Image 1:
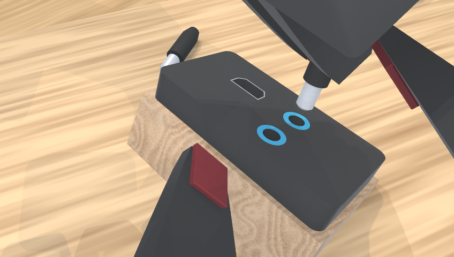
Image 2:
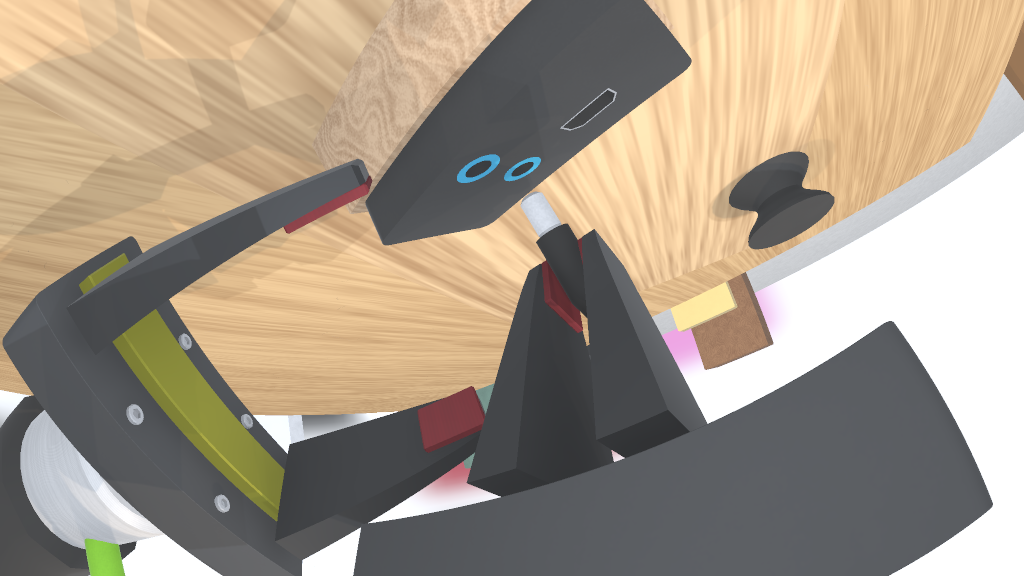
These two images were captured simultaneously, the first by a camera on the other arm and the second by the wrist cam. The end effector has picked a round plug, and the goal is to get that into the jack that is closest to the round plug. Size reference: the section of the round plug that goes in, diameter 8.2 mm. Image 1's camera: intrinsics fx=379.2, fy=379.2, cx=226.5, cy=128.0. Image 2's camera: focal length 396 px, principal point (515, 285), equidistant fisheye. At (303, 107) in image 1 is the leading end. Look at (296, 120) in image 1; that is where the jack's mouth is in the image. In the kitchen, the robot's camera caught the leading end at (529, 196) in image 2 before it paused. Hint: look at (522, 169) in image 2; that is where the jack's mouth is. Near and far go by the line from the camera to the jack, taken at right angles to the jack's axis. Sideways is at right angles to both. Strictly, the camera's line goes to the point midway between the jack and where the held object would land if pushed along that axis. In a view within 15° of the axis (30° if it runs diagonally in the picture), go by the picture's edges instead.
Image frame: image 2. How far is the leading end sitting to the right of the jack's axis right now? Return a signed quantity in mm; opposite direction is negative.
-2.5
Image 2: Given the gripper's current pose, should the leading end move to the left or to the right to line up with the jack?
Right
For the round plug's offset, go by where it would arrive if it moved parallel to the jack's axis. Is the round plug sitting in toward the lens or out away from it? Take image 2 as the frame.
in
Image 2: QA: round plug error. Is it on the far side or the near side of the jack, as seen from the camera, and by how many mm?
Near side, 2.0 mm
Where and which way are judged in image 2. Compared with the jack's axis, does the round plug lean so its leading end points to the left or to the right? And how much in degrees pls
2° left
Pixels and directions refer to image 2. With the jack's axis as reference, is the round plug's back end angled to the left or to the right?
Right
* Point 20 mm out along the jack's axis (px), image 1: (313, 86)
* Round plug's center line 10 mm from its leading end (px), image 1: (312, 88)
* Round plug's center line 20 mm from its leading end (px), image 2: (562, 249)
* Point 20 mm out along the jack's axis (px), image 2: (552, 220)
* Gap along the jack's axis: 10.1 mm
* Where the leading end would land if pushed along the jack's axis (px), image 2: (514, 171)
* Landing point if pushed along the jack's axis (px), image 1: (295, 123)
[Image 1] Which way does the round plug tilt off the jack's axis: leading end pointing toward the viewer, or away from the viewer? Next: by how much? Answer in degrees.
1° toward
